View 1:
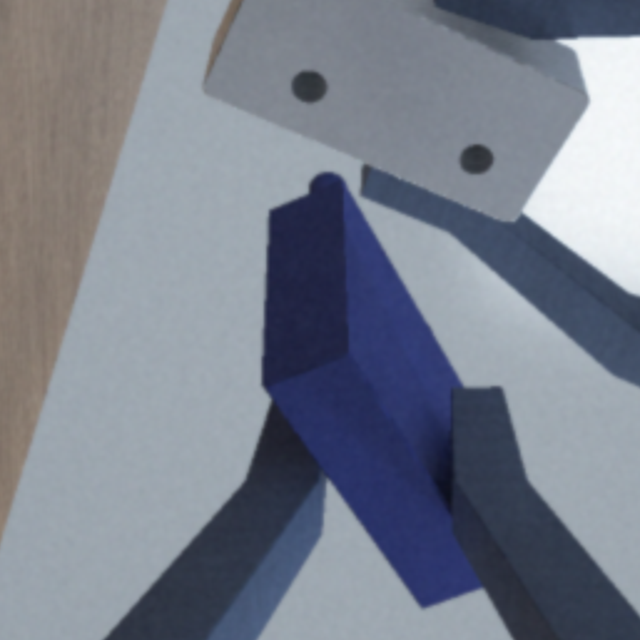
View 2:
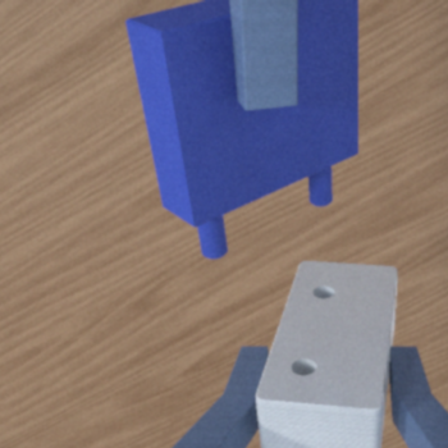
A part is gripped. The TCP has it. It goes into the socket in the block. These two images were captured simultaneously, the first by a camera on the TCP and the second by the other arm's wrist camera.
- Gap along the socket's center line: 26.8 mm
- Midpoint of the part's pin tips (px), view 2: (270, 226)
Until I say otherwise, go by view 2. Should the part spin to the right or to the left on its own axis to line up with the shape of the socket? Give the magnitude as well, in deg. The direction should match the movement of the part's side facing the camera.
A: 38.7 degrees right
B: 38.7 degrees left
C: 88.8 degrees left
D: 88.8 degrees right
A
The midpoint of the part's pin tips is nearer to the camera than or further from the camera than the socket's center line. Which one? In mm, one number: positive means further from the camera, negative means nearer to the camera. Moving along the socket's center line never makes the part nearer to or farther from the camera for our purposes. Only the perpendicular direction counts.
1.3
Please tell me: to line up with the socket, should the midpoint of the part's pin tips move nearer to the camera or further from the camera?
Nearer
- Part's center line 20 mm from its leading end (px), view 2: (262, 139)
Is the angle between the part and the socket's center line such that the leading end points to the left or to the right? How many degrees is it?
Right, 0.9 degrees
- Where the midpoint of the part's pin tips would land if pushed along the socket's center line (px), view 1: (374, 168)
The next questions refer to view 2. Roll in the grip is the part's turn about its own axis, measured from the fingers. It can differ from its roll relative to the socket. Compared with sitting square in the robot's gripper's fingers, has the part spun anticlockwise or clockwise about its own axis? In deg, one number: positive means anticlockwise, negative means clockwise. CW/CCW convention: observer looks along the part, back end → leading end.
24.3
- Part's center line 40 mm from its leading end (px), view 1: (386, 456)
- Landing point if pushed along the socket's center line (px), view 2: (278, 325)
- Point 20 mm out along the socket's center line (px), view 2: (311, 254)
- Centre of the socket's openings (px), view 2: (314, 327)
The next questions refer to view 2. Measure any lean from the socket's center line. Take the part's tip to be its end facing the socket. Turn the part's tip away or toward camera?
toward
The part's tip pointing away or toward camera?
away
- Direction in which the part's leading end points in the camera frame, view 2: [0.01, 0.78, 0.62]
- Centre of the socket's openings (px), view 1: (394, 124)
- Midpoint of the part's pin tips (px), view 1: (373, 262)
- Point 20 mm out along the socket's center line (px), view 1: (396, 190)
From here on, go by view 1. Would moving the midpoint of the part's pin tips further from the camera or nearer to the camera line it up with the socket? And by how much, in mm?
Nearer, 8.0 mm
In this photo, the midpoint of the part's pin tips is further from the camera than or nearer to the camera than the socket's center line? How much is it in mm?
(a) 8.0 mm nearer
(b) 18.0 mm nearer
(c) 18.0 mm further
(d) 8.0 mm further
d
